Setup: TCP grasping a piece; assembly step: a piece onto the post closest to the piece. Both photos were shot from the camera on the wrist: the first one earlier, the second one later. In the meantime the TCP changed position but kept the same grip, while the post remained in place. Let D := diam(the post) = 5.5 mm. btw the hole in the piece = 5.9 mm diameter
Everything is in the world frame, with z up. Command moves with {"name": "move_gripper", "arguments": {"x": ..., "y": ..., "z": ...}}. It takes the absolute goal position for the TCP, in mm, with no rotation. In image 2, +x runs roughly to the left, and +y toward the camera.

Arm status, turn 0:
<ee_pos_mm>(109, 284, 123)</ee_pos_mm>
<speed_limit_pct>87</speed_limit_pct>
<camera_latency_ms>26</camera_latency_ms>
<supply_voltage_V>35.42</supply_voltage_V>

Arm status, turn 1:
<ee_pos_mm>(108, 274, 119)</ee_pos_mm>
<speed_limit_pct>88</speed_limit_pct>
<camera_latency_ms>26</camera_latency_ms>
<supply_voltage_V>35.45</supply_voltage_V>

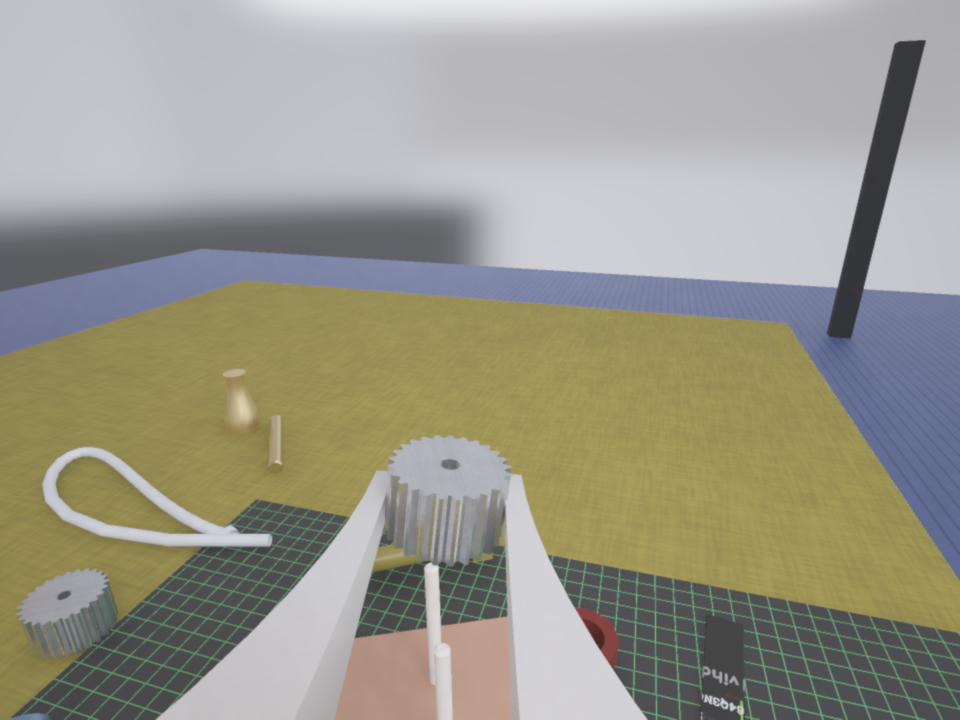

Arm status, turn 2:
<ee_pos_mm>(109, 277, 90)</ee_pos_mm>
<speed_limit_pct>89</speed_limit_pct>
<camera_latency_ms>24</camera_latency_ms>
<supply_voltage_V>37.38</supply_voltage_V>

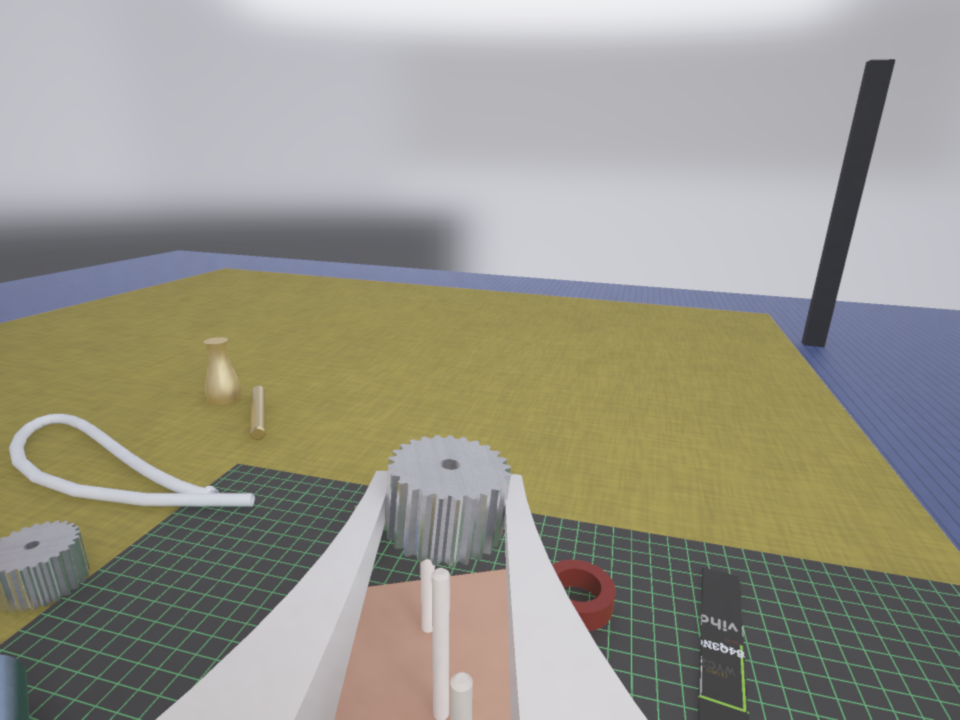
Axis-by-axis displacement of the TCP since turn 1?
(1, 3, -29)
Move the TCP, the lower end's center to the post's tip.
{"name": "move_gripper", "arguments": {"x": 110, "y": 276, "z": 72}}
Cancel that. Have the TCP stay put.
{"name": "move_gripper", "arguments": {"x": 109, "y": 277, "z": 90}}
